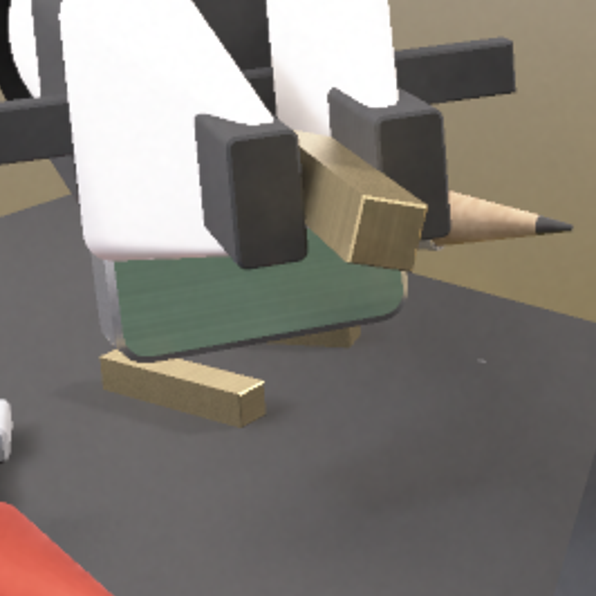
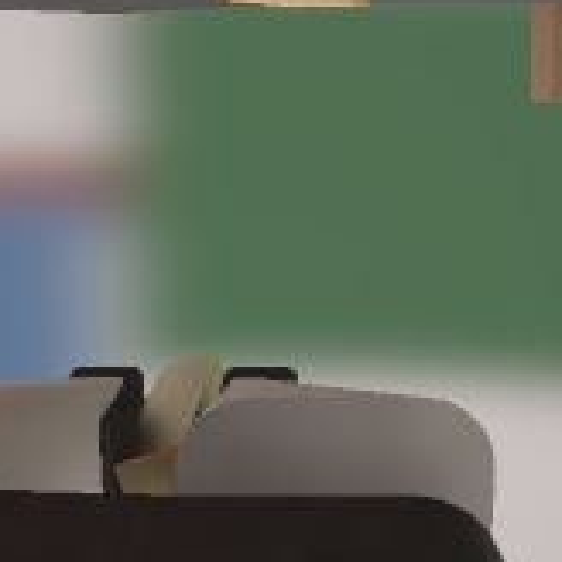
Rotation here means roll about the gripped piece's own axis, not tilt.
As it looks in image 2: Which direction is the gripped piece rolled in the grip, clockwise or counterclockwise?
Counterclockwise
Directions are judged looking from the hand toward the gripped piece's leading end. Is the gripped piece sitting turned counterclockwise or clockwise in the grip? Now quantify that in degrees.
18° counterclockwise
